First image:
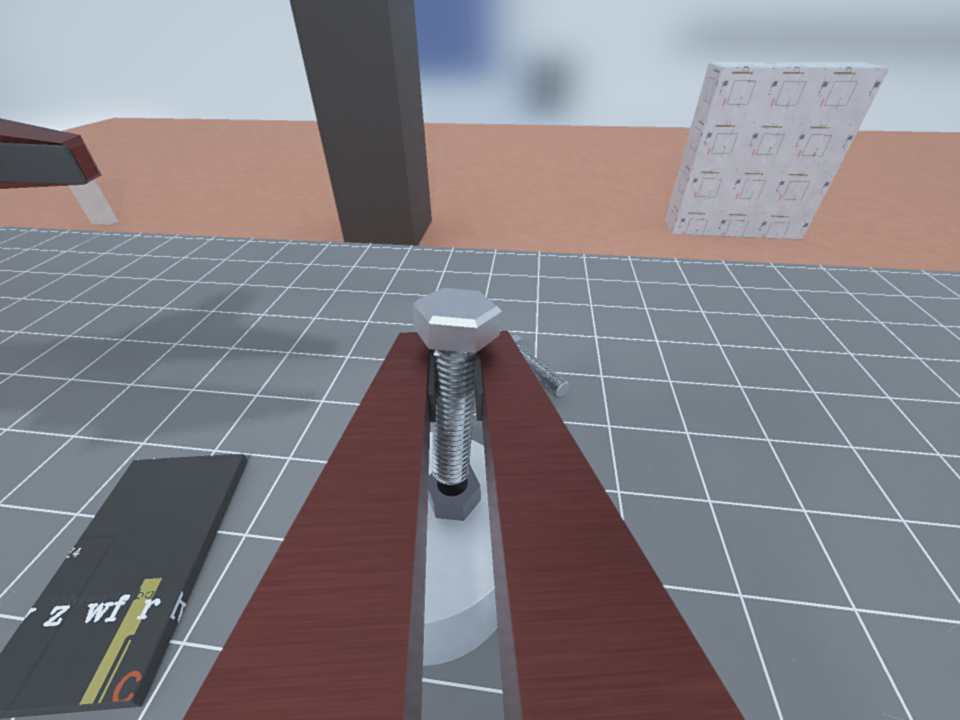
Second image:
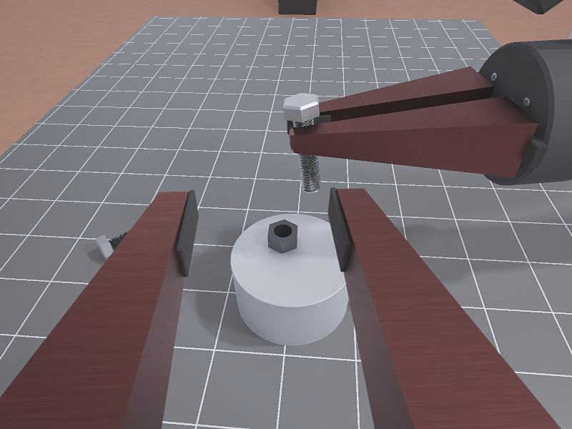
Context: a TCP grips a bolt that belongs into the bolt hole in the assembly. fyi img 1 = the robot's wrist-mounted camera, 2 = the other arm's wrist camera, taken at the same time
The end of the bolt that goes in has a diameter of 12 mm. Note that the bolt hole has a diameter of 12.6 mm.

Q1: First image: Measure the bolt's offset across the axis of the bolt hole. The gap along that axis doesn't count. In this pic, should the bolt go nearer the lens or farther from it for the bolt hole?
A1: Farther
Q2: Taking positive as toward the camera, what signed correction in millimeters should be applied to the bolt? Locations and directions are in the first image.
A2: -19.0 mm
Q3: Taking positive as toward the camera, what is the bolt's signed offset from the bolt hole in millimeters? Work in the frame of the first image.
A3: +19.0 mm
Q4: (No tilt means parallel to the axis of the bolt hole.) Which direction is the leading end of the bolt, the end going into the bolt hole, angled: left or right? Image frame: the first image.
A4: left
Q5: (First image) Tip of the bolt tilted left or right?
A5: Left
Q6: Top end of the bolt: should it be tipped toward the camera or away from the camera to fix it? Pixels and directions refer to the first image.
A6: toward
